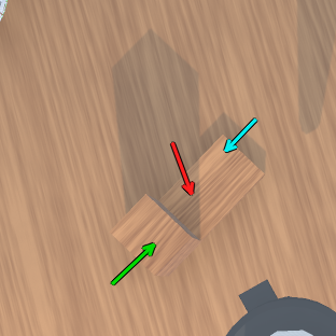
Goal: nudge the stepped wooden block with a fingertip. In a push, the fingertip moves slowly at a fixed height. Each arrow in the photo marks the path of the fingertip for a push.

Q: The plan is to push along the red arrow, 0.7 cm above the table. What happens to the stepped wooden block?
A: It slides, and turns clockwise by about 20° (seen from above).
